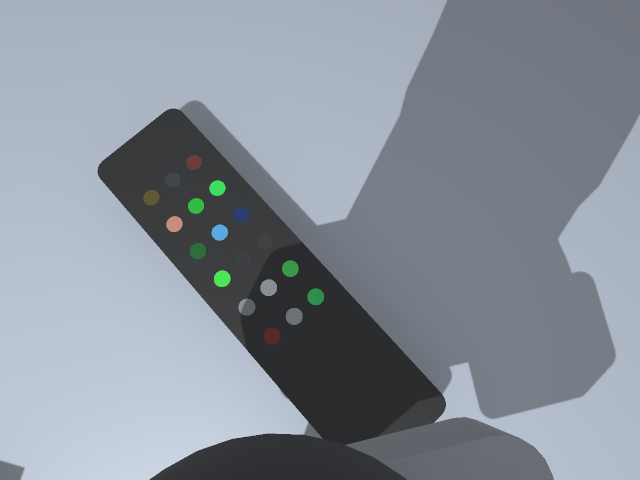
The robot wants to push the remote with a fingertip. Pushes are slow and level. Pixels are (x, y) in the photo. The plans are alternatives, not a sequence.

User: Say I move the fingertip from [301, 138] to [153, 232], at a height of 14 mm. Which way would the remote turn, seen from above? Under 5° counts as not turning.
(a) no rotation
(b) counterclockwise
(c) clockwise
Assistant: b

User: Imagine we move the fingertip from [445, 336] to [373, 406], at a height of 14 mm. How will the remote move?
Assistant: It slides, and turns clockwise by about 15° (seen from above).

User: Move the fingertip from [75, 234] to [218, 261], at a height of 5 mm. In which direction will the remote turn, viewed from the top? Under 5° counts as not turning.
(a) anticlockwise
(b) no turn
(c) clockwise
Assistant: c
